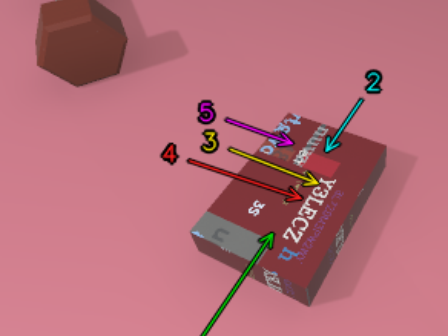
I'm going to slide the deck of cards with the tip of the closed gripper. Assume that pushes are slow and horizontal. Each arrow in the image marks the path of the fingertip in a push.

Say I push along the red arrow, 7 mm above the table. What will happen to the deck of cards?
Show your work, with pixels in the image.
The push goes from [189, 160] to [300, 198].
In the image, it goes mostly right.
The center of mass is at [297, 195].
The push's line passes through the center of mass.
Pushing right, through the center of mass, slides it with almost no turn.
Answer: It slides along with almost no turn.
